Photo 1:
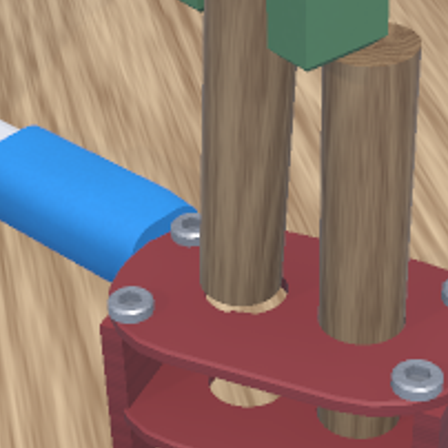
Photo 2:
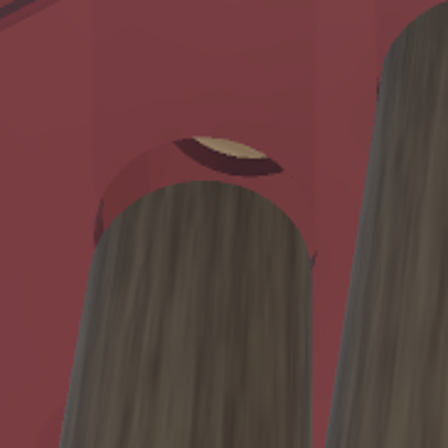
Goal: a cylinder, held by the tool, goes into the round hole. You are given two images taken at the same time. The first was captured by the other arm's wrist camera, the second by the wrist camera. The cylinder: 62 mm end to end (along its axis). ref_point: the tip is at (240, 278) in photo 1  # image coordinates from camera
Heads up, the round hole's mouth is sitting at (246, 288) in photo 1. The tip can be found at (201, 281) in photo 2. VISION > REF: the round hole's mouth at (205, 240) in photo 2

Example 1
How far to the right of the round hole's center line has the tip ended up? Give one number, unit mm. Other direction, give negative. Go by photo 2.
0
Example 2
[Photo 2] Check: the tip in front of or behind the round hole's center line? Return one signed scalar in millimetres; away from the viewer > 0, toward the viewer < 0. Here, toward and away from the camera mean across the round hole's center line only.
1
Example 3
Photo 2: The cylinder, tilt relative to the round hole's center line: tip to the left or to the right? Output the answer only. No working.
left
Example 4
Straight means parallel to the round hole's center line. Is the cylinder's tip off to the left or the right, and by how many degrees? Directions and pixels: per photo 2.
The left, 5.8°
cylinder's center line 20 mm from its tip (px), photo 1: (246, 143)
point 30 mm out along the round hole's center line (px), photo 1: (240, 68)
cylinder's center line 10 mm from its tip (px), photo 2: (189, 421)
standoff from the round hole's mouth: 2 mm
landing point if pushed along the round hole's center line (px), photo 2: (207, 257)
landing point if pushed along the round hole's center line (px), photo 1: (240, 291)
